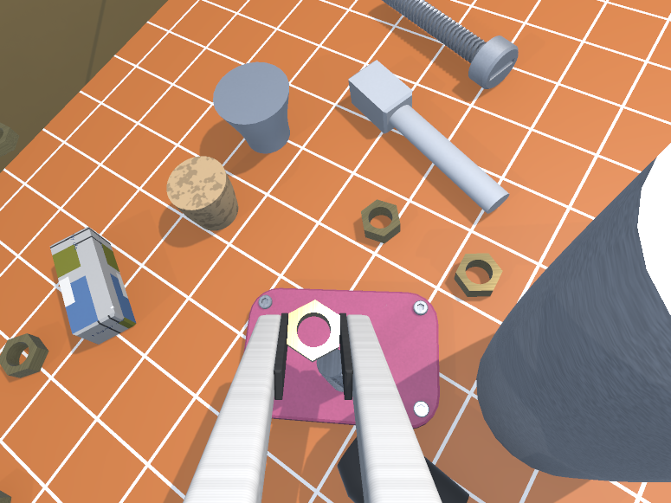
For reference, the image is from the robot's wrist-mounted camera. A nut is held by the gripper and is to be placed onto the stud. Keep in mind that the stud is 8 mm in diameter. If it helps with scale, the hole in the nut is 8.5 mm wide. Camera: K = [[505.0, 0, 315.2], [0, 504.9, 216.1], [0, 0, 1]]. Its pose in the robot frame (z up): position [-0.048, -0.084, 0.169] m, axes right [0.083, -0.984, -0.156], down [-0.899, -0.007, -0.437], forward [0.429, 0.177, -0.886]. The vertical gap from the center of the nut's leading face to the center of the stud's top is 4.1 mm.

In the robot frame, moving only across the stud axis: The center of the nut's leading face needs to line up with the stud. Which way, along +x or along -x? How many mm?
6.4 mm -x
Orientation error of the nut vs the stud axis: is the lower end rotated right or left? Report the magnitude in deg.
9° left
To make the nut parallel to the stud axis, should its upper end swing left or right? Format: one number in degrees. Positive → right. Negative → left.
-9
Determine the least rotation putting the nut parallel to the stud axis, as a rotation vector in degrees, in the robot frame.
[-9, 6, 0]
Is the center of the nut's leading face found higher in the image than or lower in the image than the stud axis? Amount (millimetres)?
6.8 mm higher
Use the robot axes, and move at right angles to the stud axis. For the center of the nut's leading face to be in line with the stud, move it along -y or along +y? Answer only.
-y
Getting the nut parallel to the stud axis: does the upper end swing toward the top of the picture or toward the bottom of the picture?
Up
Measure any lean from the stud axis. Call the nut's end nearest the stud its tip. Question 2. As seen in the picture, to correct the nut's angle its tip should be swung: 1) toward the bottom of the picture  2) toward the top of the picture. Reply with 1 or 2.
1
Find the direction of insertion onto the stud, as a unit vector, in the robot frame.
[0.00, 0.00, -1.00]
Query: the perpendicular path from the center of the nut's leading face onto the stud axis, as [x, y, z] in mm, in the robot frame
[-6.4, -4.4, 0.0]
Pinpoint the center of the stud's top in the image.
(331, 362)
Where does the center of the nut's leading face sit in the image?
(313, 332)
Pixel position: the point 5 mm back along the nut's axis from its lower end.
(313, 330)
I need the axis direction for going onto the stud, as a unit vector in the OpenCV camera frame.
[0.16, 0.44, 0.89]
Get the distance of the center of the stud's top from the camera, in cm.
13.7 cm
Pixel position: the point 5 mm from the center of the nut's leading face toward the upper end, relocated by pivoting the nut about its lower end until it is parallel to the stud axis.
(310, 328)
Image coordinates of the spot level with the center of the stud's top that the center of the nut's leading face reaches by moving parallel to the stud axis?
(316, 336)
